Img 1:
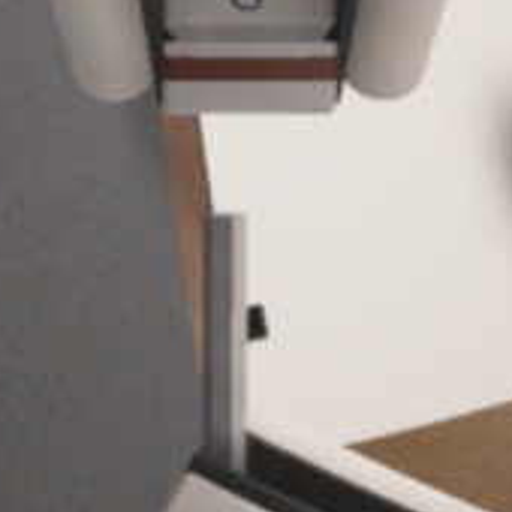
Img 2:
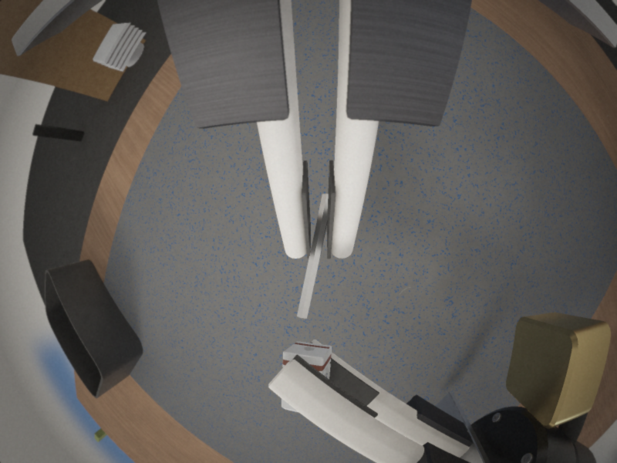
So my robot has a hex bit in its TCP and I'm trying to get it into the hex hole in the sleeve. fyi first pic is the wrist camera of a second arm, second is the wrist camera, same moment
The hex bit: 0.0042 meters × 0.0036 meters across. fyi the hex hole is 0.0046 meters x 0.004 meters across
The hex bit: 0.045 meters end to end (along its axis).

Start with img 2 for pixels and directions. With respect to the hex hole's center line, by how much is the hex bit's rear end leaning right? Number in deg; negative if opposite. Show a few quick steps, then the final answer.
Tip at (302, 317)
30 mm back along its center line: (319, 235)
If it were straight, that would be at (306, 234)
The difference has a component of 12.5 px right
At about 2.8 px/mm, that's 12.5 / 2.8 = 4.5 mm
Its rear end leans asin(4.5 / 30) = 9° that way, so its tip points left
Answer: 9
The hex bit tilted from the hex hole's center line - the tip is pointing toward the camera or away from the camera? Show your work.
If it were straight, the hex bit would be seen about 79° from end-on
It's seen about 76° from end-on
Its rear end leans 79 - 76 = 3° toward the camera, so its tip points away from the camera
Answer: away
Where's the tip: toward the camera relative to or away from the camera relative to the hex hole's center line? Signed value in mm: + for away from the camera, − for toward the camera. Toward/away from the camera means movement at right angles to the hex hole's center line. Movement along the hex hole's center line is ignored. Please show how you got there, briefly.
Img 2: tip at (302, 317), hex hole at (308, 348)
Img 1: tip at (225, 213), hex hole at (249, 106)
Let g be the gap along the axis, d the offset away from img 2's camera, and s the offset to the right in img 2
s ≈ -2.9 mm
In img 2 it looks 11.2 mm out along the axis: 0.95 g + 0.32 d + 0.01 s = 11.2
In img 1 it looks -2.3 mm across the axis (right is positive): -0.96 d - 0.29 s = -2.3
Solving: g = 10.7 mm, d = 3.3 mm
Answer: 3.3
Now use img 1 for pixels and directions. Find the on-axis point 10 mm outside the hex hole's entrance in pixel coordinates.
(249, 214)
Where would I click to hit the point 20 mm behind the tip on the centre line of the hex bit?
(224, 415)
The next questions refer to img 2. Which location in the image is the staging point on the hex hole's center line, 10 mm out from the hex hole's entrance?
(310, 321)
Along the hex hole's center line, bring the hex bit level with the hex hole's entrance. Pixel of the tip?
(300, 345)
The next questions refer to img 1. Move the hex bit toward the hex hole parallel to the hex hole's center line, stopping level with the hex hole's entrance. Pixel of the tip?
(225, 101)
